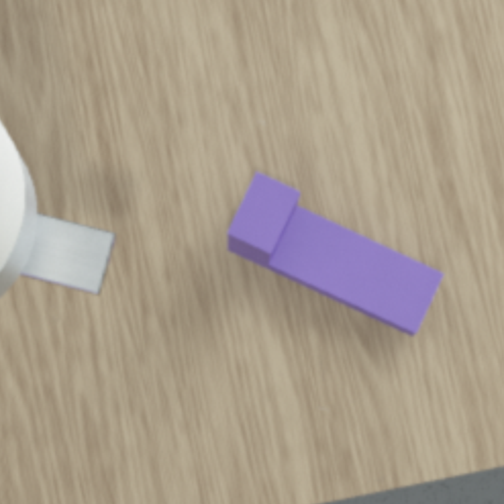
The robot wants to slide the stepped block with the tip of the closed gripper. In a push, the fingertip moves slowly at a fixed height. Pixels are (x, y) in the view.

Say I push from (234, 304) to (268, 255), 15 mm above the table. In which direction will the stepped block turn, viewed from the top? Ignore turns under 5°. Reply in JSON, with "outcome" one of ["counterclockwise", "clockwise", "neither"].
{"outcome": "clockwise"}

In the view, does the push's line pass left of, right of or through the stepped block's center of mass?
Left of it
